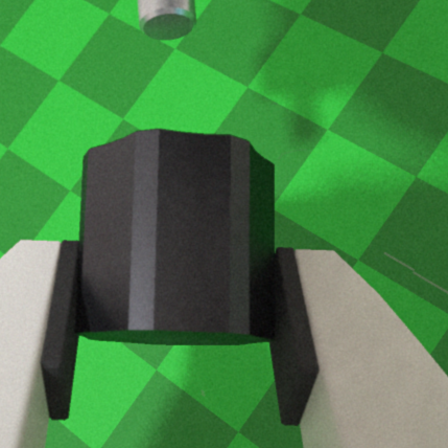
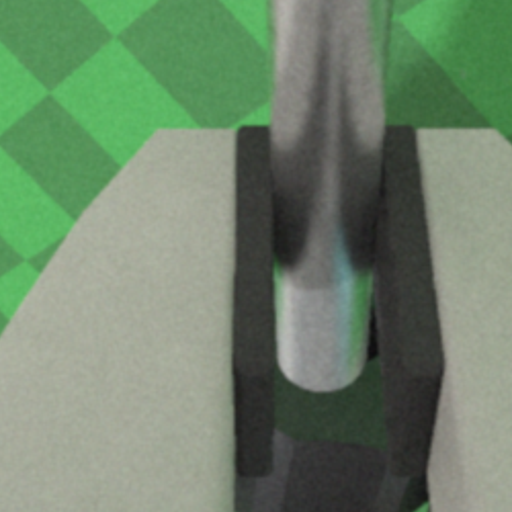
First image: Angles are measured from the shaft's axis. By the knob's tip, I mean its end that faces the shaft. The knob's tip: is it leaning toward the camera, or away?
away
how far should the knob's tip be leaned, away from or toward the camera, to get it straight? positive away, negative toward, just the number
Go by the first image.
-3°
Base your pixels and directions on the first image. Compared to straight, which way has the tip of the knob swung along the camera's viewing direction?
Away from the camera
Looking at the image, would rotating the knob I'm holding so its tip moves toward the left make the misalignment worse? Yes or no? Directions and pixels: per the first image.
No
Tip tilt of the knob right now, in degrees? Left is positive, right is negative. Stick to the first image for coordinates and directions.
-5°
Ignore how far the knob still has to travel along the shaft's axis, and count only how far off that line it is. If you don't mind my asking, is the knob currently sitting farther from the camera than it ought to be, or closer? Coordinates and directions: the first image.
farther
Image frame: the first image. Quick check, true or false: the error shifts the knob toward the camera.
False
